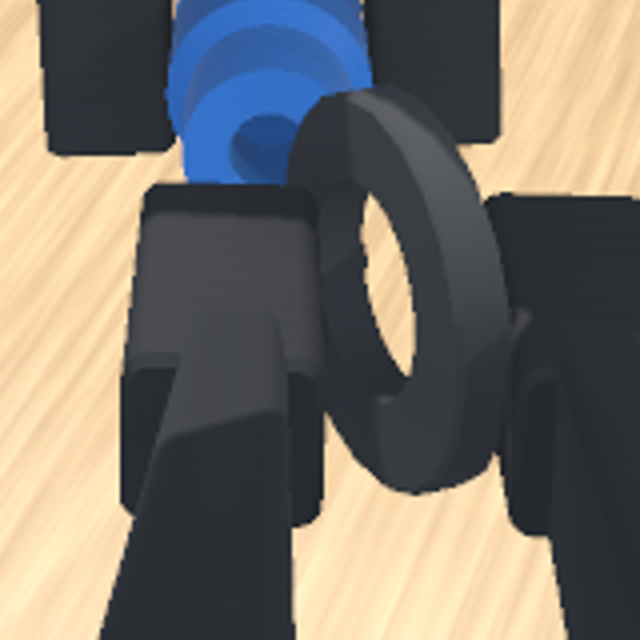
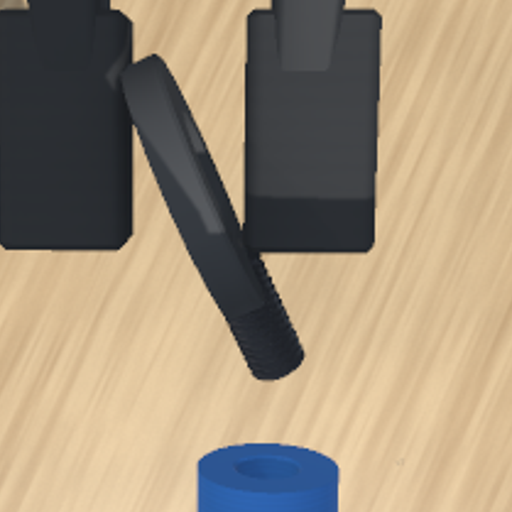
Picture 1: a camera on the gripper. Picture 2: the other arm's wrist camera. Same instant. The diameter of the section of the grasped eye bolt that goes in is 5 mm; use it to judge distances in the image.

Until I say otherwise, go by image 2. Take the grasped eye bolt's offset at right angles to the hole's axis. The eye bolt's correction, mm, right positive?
-0.8 mm
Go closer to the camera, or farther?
Closer.
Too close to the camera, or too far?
Too far.
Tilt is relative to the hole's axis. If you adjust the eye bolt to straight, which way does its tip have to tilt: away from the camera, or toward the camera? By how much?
Toward the camera, 19 degrees
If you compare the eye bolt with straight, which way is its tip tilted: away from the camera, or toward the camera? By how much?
Away from the camera, 19 degrees
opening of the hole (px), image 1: (270, 154)
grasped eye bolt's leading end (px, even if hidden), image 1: (258, 235)
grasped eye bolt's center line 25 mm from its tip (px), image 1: (449, 308)
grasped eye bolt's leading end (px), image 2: (278, 364)
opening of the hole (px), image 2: (267, 466)
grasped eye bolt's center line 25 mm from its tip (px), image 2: (158, 108)
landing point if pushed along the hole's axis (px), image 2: (276, 460)
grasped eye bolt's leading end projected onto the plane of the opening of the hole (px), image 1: (258, 176)
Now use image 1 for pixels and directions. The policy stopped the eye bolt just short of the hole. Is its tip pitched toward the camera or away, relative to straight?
Its tip is pitched away from the camera.
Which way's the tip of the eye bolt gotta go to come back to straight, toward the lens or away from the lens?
Toward
